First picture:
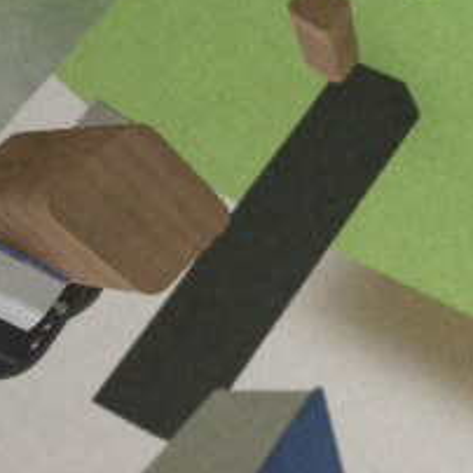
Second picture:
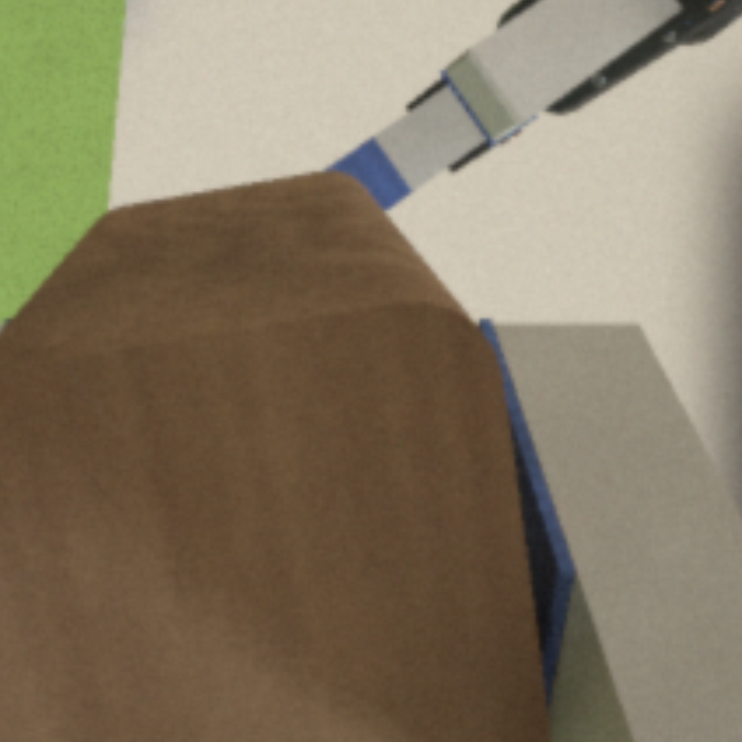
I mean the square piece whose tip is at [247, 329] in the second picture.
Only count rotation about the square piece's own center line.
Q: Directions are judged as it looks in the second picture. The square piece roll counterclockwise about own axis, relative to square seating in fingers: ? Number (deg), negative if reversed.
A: 10
